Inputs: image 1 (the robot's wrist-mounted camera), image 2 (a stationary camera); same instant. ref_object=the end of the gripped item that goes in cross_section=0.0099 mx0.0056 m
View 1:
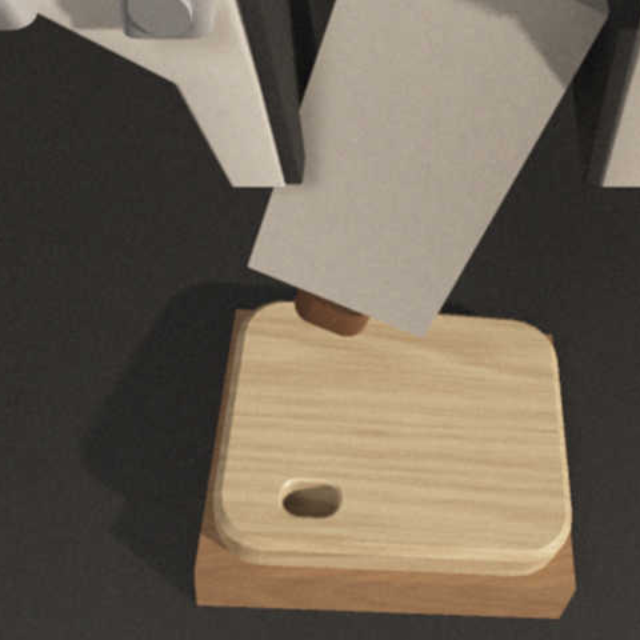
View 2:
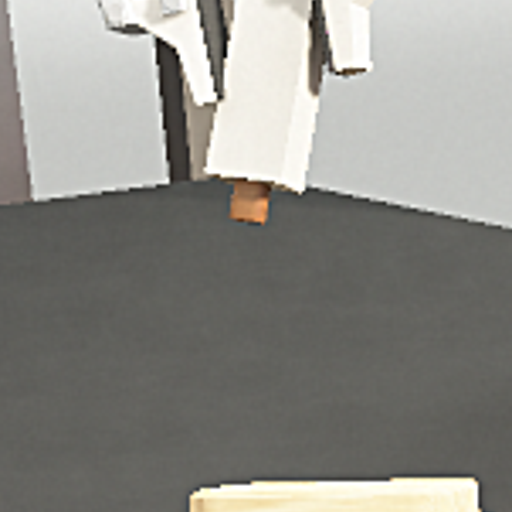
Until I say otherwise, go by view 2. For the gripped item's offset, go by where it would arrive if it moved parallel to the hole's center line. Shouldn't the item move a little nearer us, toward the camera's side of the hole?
No
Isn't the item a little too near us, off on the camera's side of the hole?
Yes
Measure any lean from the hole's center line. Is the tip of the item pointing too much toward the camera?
Yes
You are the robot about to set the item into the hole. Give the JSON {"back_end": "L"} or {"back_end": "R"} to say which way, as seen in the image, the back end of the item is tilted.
{"back_end": "R"}
